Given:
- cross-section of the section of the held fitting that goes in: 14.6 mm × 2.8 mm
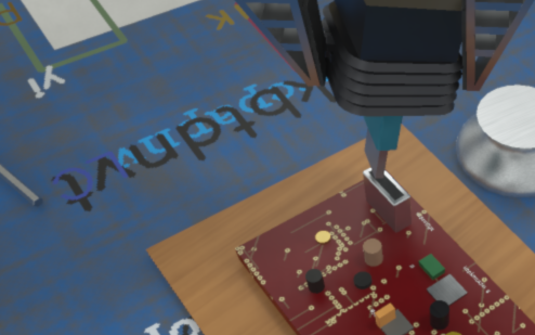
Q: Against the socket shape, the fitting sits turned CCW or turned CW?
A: CW
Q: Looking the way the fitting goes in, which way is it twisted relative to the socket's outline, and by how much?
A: Clockwise, 20°
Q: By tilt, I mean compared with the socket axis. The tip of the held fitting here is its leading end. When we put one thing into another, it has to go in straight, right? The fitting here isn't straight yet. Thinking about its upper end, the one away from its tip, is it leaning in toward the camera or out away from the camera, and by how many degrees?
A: Out away from the camera, 8 degrees.
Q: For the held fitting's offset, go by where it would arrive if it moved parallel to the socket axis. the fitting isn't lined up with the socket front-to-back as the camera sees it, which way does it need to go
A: forward, toward the camera
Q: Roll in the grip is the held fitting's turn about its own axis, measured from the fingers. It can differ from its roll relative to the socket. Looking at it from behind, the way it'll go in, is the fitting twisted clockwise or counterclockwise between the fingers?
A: counterclockwise
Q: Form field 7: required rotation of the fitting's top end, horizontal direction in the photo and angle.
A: Left, 11°
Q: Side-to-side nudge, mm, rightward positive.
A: 3.6 mm
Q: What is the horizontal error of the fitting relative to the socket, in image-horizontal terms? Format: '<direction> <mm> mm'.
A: left 3.6 mm
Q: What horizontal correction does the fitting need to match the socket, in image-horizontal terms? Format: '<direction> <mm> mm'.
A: right 3.6 mm
